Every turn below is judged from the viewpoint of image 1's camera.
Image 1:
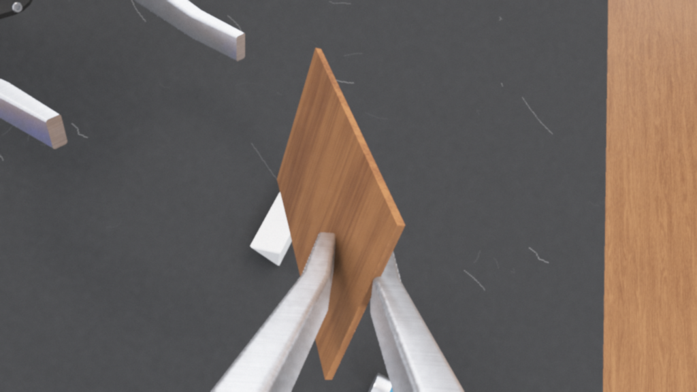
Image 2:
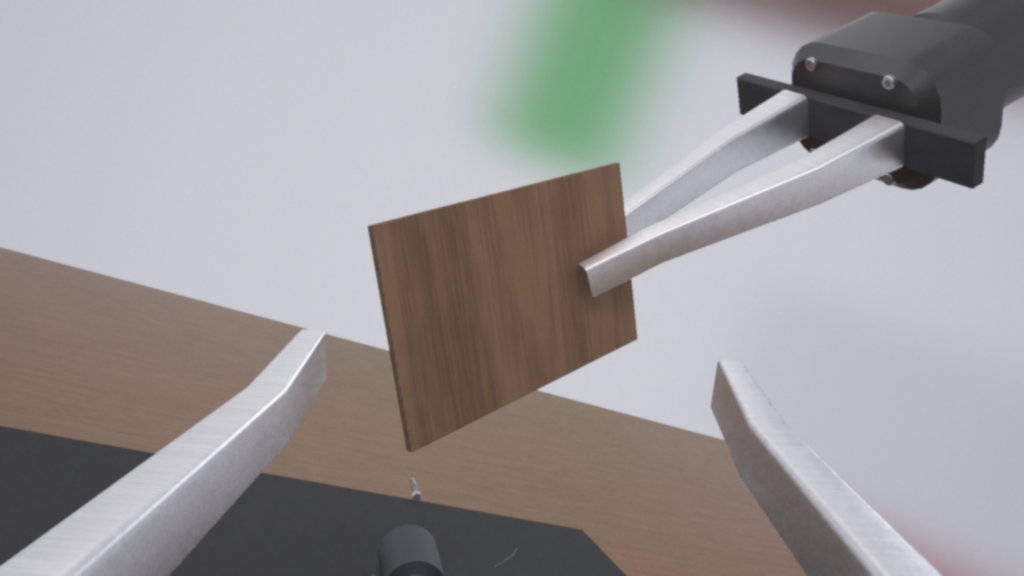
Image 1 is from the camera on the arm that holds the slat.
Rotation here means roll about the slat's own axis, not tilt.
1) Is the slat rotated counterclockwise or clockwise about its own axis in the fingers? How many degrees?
15 degrees clockwise

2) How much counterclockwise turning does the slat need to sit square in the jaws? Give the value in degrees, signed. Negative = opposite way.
+15
